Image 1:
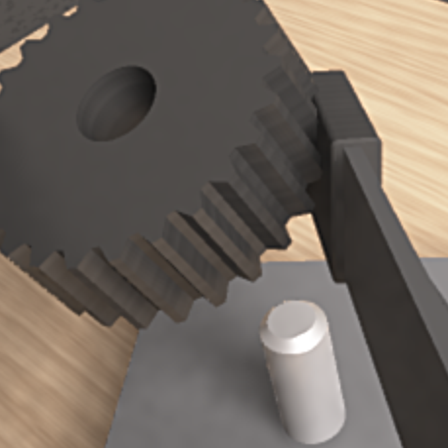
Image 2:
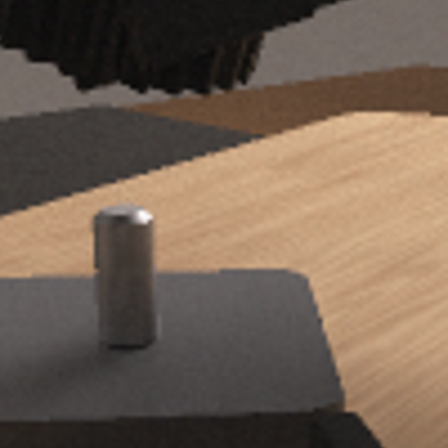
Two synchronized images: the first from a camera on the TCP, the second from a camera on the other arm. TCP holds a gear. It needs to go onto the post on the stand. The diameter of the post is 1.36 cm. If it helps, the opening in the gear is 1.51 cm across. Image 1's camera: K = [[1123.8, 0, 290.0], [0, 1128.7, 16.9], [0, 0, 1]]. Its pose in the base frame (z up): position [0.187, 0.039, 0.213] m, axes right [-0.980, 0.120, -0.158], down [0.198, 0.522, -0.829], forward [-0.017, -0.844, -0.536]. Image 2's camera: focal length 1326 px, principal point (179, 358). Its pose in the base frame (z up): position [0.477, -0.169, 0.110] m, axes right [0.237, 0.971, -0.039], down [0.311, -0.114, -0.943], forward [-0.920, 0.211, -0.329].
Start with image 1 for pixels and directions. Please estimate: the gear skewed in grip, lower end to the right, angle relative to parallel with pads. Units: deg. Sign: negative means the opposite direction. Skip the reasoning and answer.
26.1
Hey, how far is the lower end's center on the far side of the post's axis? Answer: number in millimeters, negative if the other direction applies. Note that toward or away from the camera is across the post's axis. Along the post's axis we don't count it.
4.6
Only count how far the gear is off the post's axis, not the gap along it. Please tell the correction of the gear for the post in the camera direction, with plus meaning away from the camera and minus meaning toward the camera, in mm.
-4.6 mm
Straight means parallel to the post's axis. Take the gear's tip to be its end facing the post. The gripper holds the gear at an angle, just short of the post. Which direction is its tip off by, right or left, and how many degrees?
Right, 17.2 degrees
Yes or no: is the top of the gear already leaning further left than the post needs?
yes
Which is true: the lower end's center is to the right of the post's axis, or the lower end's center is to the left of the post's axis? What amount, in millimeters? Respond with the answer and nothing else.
13.9 mm left
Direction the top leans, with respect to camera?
Toward the camera.
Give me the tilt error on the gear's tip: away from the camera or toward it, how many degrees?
Away from the camera, 11.5°
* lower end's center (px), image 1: (176, 170)
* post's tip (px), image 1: (291, 319)
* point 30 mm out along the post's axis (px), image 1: (265, 206)
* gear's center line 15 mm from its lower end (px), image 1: (136, 125)
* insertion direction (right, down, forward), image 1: [0.16, 0.83, 0.54]
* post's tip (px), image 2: (122, 209)
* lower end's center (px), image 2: (109, 32)
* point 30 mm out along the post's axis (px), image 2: (114, 71)
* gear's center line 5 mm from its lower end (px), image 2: (115, 8)
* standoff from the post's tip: 39.5 mm
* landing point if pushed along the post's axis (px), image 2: (120, 224)
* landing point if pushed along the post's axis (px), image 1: (218, 321)
